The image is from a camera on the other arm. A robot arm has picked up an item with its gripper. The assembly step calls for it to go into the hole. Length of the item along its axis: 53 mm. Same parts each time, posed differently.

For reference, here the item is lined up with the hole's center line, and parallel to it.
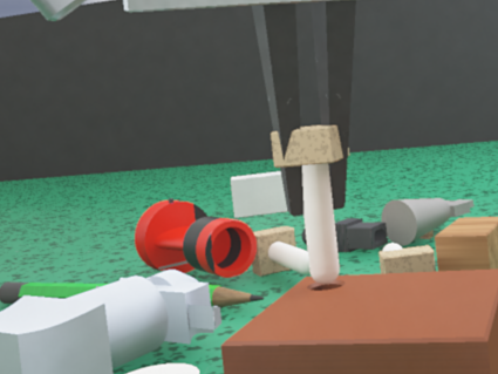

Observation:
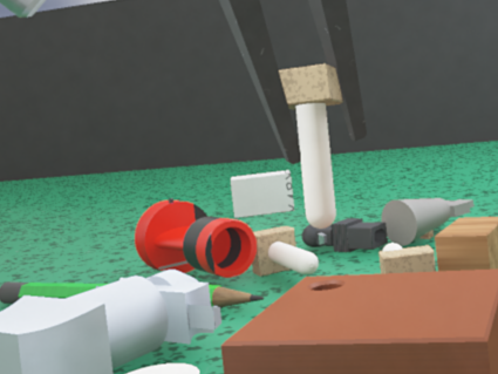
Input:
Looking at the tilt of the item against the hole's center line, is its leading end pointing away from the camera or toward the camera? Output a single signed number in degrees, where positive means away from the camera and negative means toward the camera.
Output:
-5.6
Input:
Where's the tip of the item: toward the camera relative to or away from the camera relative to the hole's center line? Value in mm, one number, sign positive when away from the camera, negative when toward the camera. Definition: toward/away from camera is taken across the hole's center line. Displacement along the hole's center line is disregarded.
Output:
-3
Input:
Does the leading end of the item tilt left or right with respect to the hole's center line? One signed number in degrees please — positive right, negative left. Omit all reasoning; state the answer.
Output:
-0.7
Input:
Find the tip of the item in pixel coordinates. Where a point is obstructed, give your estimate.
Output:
(322, 228)
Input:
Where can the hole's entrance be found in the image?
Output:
(326, 285)
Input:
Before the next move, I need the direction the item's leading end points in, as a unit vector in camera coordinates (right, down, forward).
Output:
[0.10, 0.99, -0.08]

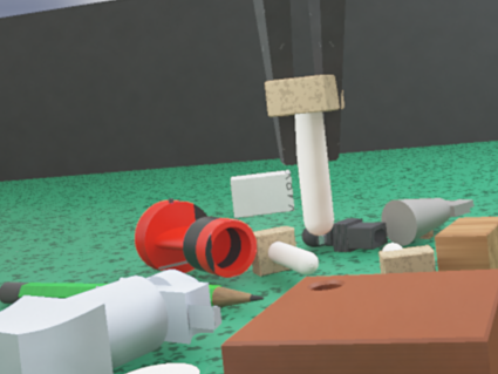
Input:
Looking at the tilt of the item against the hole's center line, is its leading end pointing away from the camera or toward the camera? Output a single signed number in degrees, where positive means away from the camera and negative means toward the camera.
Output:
0.0
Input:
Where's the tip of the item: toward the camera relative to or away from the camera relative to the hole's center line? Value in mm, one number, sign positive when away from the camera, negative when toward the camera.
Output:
0
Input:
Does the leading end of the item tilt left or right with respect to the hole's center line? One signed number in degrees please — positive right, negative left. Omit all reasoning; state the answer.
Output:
0.0
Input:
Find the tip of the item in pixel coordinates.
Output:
(320, 234)
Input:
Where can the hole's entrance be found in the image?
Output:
(326, 285)
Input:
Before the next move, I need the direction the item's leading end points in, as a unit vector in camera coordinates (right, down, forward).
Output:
[0.10, 0.99, 0.02]

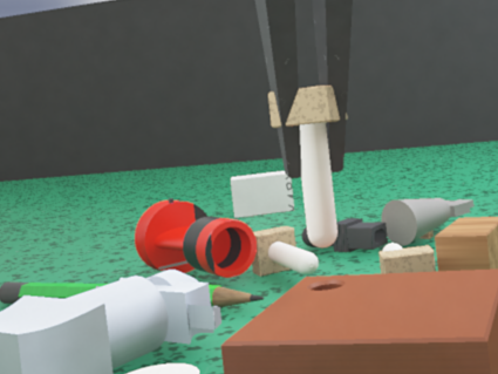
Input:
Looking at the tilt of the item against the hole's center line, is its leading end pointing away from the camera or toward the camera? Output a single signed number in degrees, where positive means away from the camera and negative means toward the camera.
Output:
-2.4
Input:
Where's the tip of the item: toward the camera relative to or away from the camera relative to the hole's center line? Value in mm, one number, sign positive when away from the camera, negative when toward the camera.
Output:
-2
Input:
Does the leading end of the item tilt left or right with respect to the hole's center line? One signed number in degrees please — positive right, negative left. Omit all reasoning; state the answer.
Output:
+0.1
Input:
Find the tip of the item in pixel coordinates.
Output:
(324, 247)
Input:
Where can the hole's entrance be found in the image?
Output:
(326, 285)
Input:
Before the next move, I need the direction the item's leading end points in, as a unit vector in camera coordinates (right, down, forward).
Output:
[0.11, 0.99, -0.02]

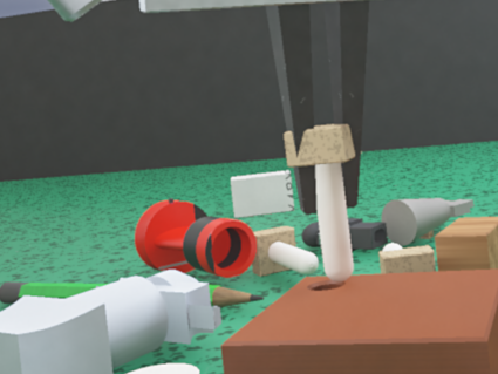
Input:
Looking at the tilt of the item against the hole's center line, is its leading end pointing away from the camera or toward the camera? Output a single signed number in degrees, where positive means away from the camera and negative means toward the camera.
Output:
+0.5
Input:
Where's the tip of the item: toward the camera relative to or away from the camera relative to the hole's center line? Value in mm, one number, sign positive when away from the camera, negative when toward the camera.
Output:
+2
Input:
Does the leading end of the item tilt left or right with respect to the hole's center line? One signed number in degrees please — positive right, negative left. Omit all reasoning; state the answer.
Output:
+0.9
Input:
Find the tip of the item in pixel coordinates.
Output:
(340, 281)
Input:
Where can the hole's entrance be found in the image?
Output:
(326, 285)
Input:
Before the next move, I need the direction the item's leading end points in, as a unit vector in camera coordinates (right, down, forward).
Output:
[0.12, 0.99, 0.03]

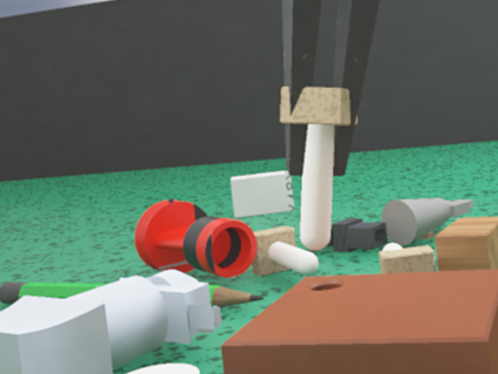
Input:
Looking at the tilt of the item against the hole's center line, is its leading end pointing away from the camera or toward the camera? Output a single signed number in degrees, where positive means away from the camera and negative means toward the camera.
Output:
-1.4
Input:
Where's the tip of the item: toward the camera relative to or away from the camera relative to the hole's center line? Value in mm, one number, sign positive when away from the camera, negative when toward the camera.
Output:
-6
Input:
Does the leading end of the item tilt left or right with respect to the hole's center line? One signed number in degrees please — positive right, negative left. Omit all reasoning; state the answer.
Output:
-8.3
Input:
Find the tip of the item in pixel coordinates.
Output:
(314, 249)
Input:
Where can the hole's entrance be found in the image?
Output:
(326, 285)
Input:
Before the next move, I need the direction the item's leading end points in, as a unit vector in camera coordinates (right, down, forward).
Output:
[-0.04, 1.00, -0.02]

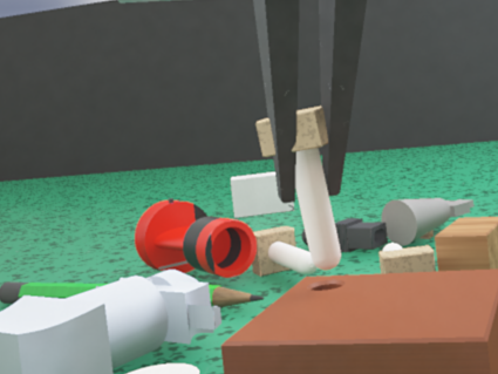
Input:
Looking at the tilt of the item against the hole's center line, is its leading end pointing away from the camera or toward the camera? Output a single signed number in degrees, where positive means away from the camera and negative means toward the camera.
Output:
+1.8
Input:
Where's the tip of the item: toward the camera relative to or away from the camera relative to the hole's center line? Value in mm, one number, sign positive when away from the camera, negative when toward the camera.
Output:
-4
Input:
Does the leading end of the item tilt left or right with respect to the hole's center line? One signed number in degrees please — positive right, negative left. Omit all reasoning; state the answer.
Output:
+6.1
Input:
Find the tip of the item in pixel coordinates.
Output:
(329, 268)
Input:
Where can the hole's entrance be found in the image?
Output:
(326, 285)
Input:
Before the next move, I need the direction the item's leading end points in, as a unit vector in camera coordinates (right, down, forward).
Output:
[0.21, 0.98, 0.06]
